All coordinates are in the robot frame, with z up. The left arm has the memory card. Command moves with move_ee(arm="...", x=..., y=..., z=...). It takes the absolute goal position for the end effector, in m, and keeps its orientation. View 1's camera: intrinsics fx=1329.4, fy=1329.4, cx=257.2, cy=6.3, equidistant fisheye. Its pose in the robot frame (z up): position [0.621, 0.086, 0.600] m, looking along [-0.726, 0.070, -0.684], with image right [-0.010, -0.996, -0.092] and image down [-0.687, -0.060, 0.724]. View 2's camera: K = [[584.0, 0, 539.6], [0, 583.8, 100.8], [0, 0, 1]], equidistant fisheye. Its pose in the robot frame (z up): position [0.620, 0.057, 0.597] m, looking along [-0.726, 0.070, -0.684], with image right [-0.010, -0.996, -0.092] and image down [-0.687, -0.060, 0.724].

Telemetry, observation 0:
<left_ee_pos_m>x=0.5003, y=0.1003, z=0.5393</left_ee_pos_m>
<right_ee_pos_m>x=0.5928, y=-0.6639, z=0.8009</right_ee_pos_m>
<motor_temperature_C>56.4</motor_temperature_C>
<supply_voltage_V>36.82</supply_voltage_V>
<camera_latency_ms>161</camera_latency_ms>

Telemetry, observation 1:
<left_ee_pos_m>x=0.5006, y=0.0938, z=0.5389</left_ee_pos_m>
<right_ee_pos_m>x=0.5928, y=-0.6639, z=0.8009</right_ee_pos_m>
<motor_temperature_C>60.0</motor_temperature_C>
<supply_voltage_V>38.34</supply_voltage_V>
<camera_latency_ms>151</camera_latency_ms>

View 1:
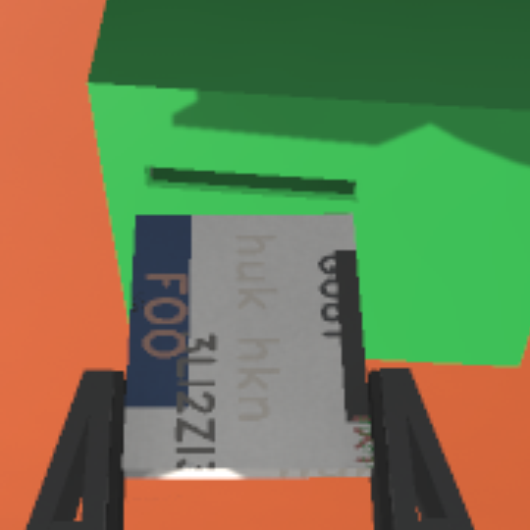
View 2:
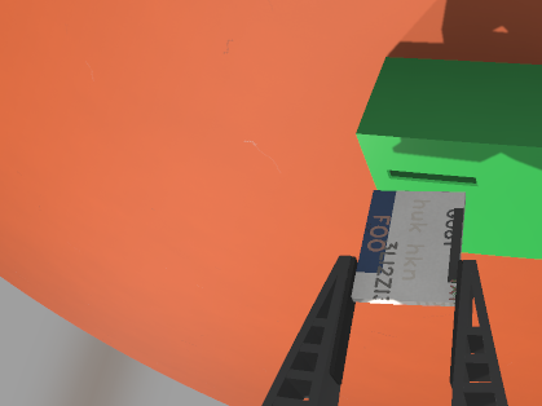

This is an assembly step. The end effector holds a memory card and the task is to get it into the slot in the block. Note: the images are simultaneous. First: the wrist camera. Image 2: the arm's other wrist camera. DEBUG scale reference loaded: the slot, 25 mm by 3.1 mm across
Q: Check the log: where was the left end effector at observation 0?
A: x=0.5003, y=0.1003, z=0.5393
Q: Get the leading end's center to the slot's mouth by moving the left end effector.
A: move_ee(arm="left", x=0.4921, y=0.0941, z=0.5279)
